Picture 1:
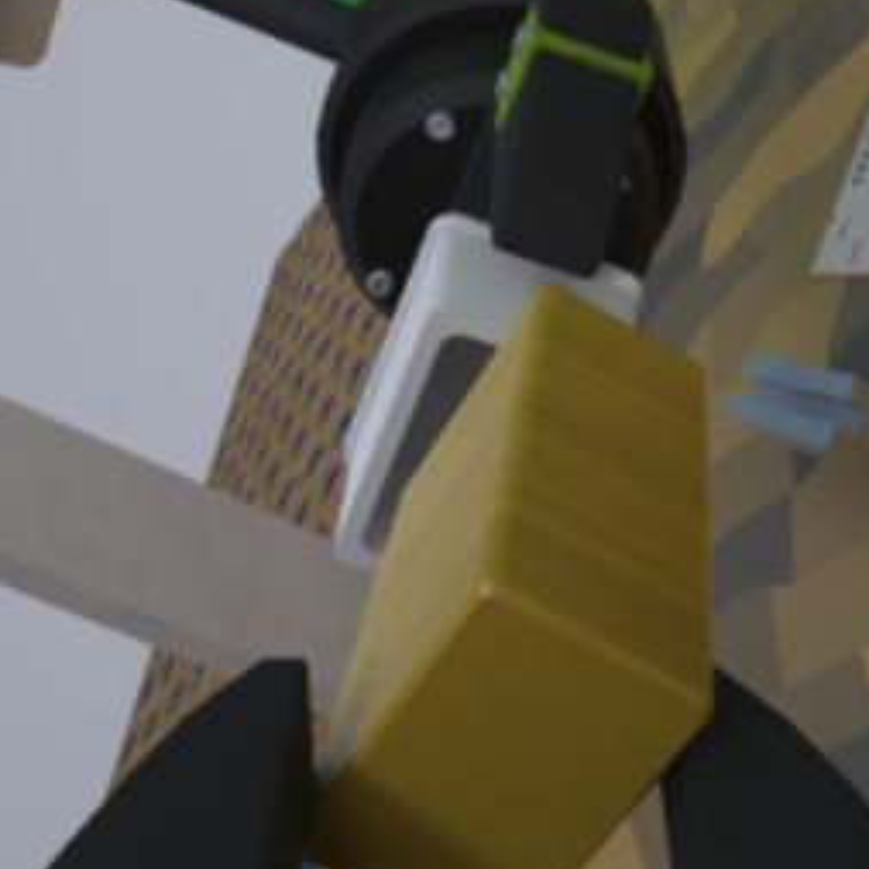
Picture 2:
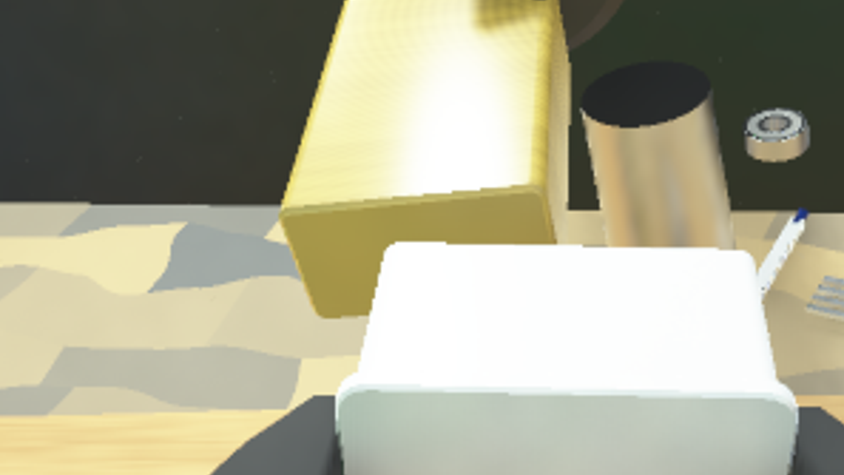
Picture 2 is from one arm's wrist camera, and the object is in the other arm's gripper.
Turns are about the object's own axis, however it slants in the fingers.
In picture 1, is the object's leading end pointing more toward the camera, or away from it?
Away
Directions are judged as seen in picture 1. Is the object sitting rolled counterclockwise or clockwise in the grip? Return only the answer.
Clockwise
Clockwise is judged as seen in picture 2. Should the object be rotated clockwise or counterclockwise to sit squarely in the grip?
Clockwise
